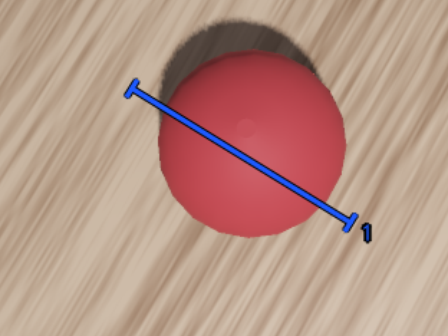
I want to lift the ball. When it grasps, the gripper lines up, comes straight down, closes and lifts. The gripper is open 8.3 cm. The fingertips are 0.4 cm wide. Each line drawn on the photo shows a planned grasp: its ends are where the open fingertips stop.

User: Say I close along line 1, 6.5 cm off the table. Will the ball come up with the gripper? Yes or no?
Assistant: No
